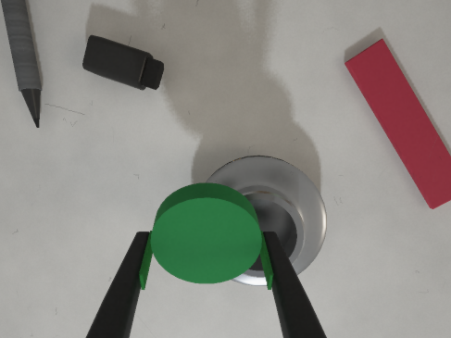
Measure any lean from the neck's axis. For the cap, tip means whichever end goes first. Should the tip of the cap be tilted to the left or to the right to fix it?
The tip should be tilted to the right.

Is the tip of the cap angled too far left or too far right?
Too far left

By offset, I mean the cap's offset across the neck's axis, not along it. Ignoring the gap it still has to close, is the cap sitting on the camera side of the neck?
Yes

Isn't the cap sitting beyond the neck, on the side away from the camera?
No

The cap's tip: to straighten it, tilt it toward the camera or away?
Away, by 20°.

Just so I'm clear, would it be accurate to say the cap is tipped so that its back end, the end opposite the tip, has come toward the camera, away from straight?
No

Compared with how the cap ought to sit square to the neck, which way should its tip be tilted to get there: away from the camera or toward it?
Away from the camera

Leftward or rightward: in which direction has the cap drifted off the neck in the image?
Leftward

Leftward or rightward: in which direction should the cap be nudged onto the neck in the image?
Rightward
